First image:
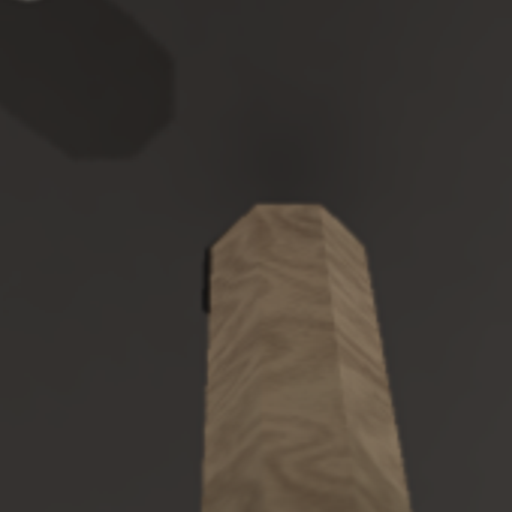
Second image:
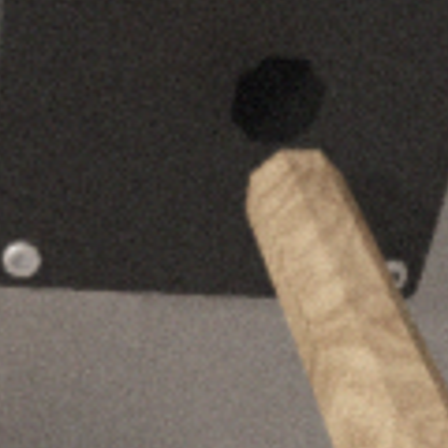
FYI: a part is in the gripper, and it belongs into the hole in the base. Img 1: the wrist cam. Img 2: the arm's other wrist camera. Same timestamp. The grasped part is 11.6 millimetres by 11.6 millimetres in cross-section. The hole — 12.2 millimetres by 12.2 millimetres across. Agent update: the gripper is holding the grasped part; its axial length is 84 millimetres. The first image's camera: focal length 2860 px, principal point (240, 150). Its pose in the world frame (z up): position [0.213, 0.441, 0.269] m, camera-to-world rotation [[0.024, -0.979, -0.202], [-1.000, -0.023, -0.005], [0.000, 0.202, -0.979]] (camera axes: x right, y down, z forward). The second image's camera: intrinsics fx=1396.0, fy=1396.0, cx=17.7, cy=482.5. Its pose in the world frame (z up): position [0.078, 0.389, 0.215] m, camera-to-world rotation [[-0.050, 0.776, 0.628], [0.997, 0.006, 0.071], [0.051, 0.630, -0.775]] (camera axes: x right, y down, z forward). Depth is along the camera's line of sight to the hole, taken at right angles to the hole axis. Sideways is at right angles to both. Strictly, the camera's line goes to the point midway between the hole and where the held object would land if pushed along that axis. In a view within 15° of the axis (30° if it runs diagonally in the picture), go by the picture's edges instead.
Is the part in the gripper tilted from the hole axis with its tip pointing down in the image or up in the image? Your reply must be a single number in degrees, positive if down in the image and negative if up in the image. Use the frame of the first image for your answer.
0

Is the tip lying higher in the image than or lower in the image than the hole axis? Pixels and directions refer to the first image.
Higher

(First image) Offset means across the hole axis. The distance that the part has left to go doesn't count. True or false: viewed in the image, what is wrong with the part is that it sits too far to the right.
True
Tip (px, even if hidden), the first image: (287, 274)
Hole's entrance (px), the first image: (276, 283)
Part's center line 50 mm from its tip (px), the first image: (301, 478)
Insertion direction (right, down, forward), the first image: [0.00, -0.20, 0.98]
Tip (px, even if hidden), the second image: (291, 189)
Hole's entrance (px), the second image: (277, 100)
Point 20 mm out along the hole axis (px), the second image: (309, 168)
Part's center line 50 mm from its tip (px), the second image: (393, 422)
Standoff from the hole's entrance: 16.1 mm
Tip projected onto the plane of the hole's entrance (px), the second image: (268, 134)
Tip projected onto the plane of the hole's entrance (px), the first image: (284, 227)
